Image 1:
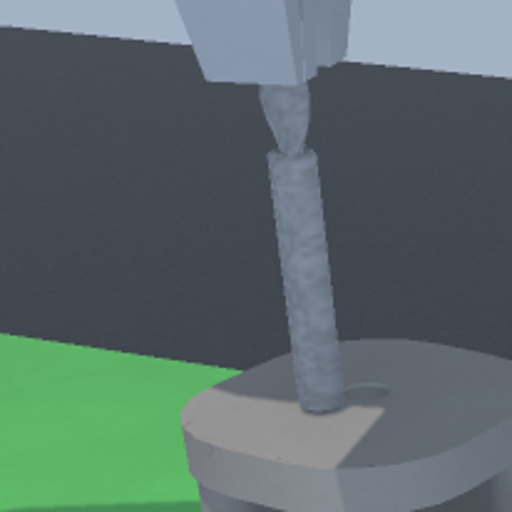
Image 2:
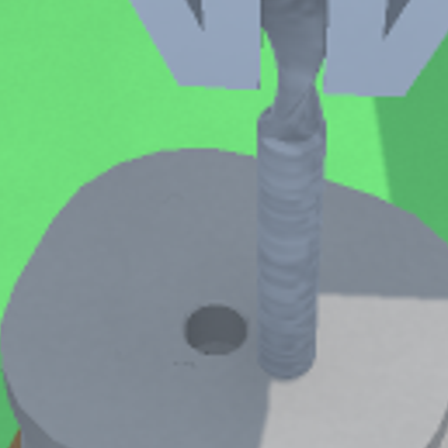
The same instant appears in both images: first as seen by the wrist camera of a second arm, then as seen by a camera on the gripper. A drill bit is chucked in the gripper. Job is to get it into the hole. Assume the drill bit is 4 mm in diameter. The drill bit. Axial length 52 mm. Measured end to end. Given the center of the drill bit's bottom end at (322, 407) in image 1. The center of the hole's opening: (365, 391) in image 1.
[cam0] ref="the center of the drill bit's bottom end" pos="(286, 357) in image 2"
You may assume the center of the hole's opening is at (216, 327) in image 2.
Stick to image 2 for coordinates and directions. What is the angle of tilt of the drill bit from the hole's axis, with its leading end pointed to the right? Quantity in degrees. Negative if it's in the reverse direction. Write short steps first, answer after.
Leading end at (286, 357)
30 mm back along its center line: (294, 34)
If it were straight, that would be at (296, 35)
The difference has a component of 1.8 px to the left
At about 18.43 px/mm, that's 1.8 / 18.43 = 0.1 mm
Its tail end leans asin(0.1 / 30) = 0° that way
=> 0
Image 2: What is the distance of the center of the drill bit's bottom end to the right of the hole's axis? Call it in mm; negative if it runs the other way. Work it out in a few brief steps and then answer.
Leading end at (286, 357), hole at (216, 327)
Gap along the axis ≈ 0.2 mm
Pushed straight in, it lands at (285, 359)
Its miss has a component of 69.9 px to the right
Scale that way ≈ 14.49 px/mm
Offset = 69.9 / 14.49 = 4.8 mm
=> 4.8
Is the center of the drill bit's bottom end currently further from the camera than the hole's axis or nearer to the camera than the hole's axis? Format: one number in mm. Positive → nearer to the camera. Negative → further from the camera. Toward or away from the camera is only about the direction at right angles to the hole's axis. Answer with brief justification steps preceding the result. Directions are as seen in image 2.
Image 2: leading end at (286, 357), hole at (216, 327)
Image 1: leading end at (322, 407), hole at (365, 391)
Let g be the gap along the axis, d the offset away from image 2's camera, and s the offset to the right in image 2
s ≈ 4.8 mm
In image 2 it looks -2.1 mm out along the axis: 0.59 g + 0.8 d - 0.03 s = -2.1
In image 1 it looks -1.2 mm out along the axis: 0.94 g - 0.11 d - 0.33 s = -1.2
Solving: g = 0.1 mm, d = -2.5 mm
=> 2.5
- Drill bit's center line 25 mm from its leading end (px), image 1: (288, 129)
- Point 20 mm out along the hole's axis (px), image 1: (341, 177)
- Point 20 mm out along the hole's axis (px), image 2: (210, 126)
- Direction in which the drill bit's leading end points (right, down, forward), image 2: [-0.07, 0.45, 0.89]
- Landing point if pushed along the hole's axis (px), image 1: (322, 408)
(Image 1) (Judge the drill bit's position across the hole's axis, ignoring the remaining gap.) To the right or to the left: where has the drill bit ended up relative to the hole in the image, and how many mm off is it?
To the left, 4.1 mm
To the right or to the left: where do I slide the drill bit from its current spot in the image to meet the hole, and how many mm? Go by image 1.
To the right, 4.1 mm
